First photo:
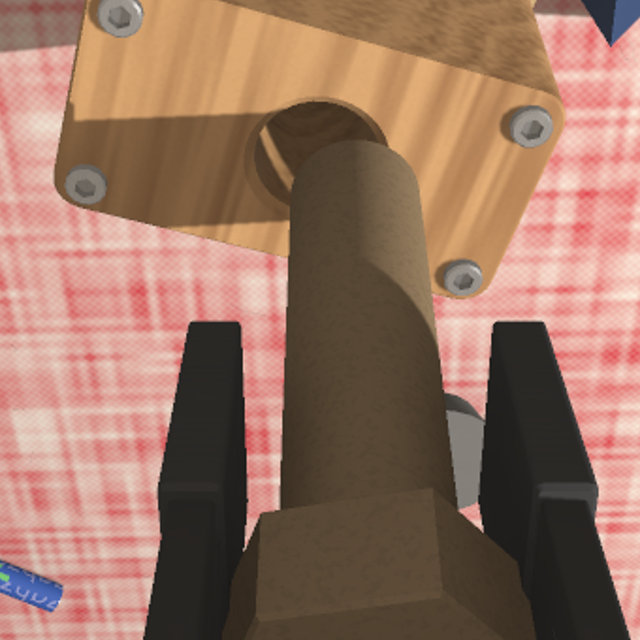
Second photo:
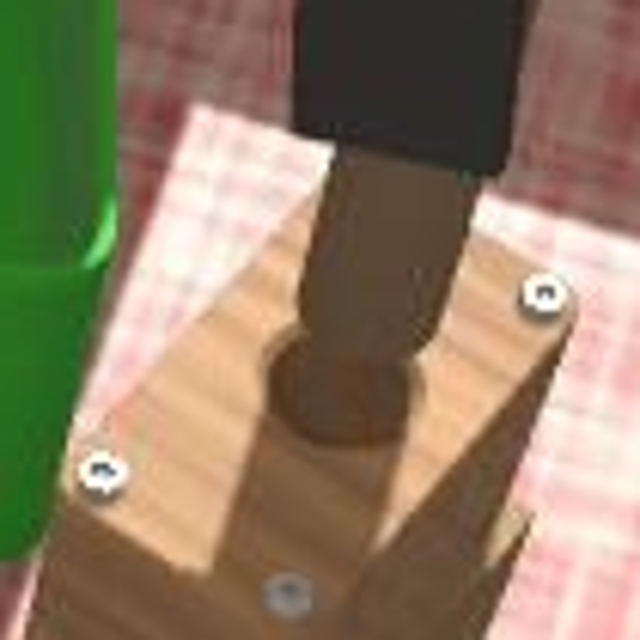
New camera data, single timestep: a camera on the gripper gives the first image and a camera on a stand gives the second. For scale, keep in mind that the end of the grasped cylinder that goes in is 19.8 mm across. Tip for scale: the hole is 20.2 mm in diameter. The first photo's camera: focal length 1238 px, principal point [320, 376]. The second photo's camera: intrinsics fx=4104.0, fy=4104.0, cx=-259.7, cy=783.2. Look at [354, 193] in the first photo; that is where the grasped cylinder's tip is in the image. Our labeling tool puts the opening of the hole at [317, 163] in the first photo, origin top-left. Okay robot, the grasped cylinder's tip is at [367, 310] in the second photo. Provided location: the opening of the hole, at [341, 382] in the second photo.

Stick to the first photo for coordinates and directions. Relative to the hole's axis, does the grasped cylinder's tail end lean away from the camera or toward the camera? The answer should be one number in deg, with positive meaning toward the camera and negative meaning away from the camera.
1.1
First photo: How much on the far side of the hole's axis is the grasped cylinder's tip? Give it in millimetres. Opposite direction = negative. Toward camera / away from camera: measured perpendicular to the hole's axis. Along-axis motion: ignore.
0.2
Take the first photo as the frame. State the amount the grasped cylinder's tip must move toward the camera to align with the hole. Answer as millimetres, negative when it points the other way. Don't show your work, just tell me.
0.2
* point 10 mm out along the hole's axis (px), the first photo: [317, 196]
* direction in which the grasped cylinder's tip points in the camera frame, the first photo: [0.00, -0.63, 0.78]
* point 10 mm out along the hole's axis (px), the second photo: [355, 337]
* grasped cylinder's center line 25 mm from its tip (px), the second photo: [401, 191]
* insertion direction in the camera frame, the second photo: [-0.06, 0.51, 0.85]
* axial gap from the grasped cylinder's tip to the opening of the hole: 9.0 mm
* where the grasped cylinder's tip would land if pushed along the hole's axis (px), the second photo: [354, 351]
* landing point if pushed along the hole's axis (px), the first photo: [353, 164]
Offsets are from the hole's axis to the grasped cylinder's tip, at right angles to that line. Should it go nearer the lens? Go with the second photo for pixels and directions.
Yes
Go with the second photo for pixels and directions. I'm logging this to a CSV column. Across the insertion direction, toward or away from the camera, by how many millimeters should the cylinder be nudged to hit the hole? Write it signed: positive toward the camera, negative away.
5.8
